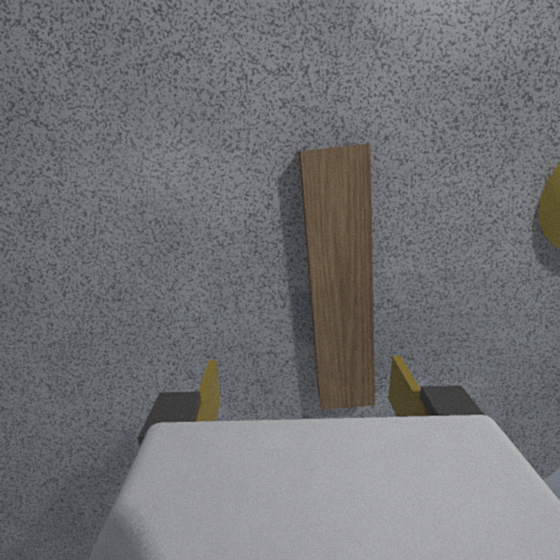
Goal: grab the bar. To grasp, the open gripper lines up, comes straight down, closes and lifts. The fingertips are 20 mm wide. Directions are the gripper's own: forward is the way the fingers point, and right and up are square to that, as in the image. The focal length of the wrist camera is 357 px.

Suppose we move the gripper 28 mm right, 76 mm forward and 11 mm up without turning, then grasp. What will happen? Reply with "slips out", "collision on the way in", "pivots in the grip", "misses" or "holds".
holds
